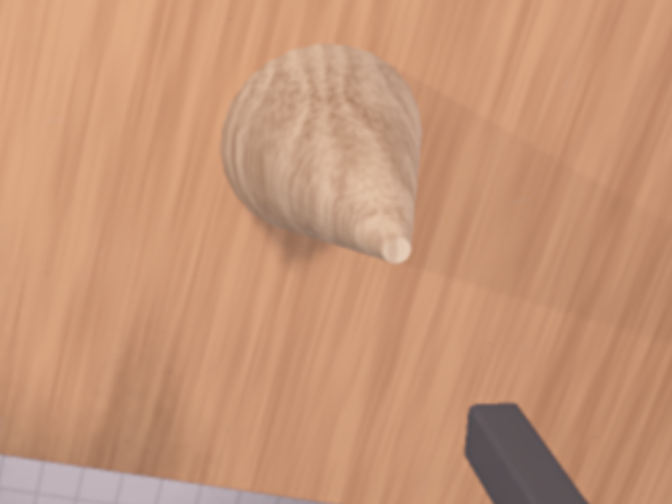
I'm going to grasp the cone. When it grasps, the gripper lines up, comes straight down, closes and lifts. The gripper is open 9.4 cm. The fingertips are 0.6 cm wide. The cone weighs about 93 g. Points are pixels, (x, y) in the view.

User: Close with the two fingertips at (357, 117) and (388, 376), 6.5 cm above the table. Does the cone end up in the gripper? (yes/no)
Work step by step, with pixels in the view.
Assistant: Way in: clear.
The fingers overlap it by 2.8 cm from their tips.
Width at the pads: 2.7 cm
Once gripped, the pads press on it about 20° from head-on.
Weight: about 93 g
Center of mass: (338, 166), 0.1 cm horizontally from the middle of where it's gripped
The pads can hold that.
Answer: yes
